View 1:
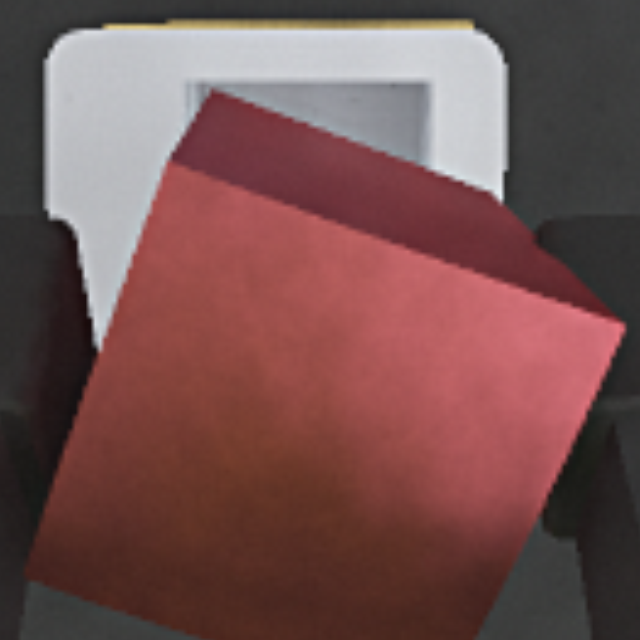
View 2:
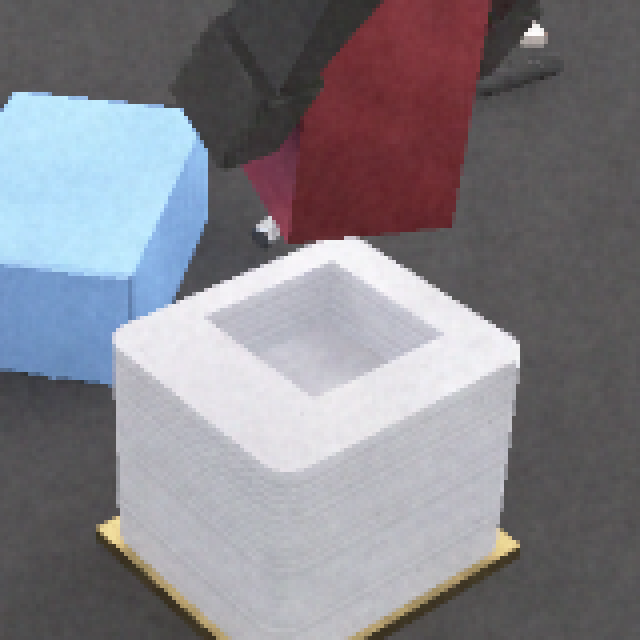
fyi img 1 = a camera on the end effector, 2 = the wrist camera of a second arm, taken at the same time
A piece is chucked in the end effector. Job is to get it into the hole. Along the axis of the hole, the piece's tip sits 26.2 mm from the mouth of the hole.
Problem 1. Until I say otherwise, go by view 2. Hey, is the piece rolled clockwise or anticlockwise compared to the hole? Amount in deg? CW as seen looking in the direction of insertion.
21° clockwise
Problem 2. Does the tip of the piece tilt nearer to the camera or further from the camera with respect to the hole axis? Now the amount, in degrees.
1° further
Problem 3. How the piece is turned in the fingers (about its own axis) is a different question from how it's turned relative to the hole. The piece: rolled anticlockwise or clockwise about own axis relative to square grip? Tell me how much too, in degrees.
21° clockwise
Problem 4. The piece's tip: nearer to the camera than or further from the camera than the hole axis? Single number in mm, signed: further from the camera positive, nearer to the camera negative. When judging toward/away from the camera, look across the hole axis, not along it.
-2.0
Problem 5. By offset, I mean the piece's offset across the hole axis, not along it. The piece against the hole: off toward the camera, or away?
toward the camera
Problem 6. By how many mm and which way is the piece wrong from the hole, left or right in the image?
1.6 mm right
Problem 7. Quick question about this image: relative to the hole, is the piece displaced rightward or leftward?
It's displaced rightward.
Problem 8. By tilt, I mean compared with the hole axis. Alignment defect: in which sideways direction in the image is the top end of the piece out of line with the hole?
Right
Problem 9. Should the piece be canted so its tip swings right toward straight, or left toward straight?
Right
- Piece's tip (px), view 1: (300, 277)
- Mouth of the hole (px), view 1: (308, 206)
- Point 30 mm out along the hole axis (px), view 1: (301, 256)
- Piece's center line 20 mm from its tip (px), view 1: (306, 352)
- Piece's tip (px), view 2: (340, 189)
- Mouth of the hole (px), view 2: (323, 325)
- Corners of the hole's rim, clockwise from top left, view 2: (202, 316), (332, 260), (445, 334), (313, 399)
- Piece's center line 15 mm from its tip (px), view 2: (352, 101)
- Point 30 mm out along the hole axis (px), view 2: (331, 160)
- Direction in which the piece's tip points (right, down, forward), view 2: [-0.09, 0.84, 0.53]
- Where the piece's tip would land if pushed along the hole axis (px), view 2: (333, 333)
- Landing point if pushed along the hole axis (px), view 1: (306, 229)
